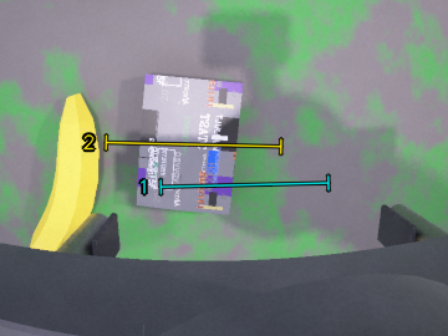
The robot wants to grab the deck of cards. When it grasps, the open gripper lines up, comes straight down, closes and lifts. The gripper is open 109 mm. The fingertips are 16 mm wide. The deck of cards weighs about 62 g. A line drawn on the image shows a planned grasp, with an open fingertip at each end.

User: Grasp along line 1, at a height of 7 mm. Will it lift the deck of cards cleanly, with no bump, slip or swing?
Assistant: No
